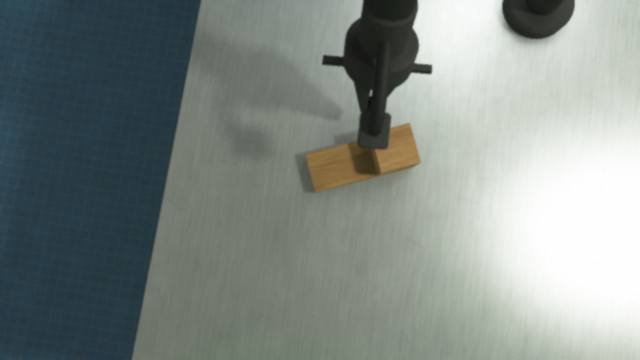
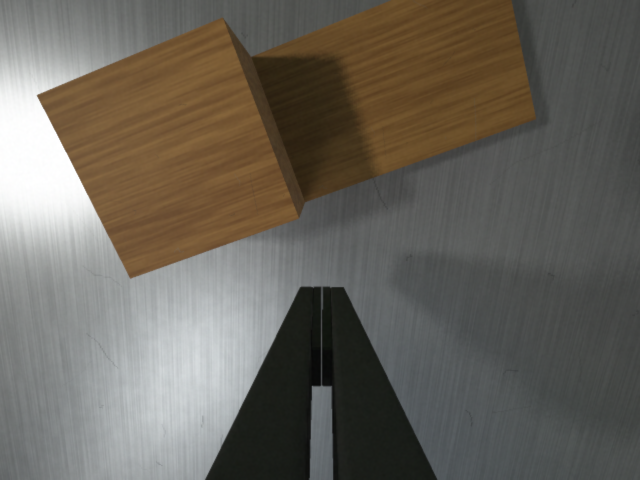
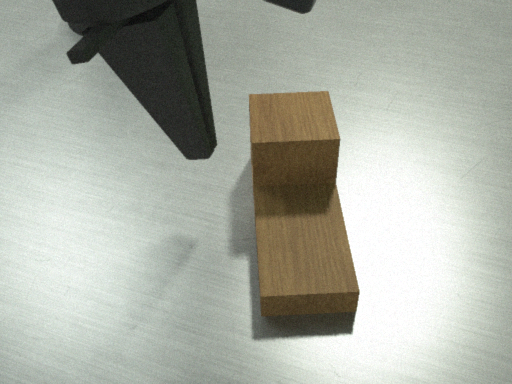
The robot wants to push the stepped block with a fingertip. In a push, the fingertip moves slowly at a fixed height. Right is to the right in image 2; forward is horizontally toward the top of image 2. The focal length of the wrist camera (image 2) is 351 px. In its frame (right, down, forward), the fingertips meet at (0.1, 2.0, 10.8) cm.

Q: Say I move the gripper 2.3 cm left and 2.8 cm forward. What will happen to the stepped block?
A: It slides, and turns clockwise by about 10° (seen from above).
